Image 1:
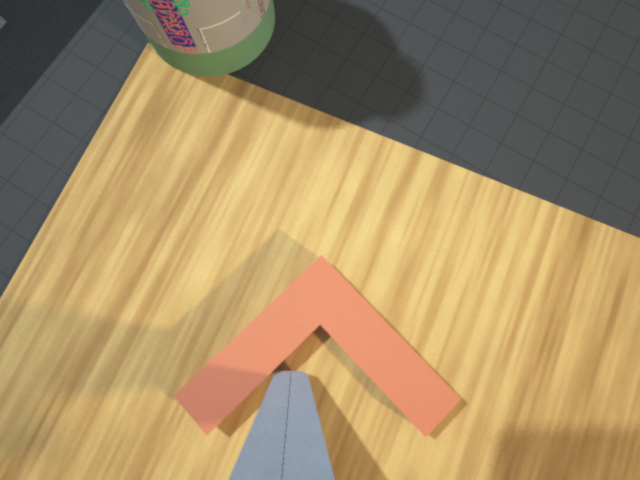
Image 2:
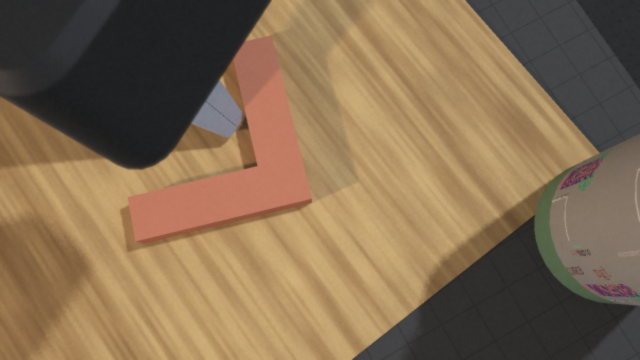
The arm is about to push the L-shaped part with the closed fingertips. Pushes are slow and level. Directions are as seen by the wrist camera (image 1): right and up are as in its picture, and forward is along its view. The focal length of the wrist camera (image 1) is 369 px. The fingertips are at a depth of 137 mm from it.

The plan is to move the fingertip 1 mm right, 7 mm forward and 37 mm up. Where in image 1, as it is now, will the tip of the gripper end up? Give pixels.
(295, 273)

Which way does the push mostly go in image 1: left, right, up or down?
up

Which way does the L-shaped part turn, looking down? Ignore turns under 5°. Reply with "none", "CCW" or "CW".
CW
